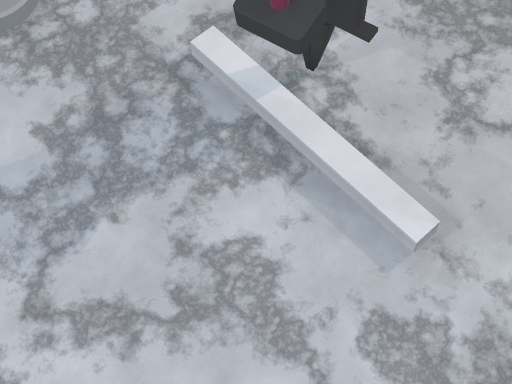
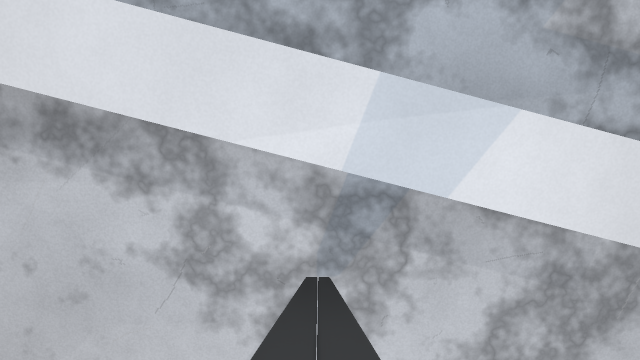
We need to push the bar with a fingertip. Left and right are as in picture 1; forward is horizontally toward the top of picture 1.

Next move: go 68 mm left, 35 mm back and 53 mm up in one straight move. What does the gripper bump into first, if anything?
Nothing
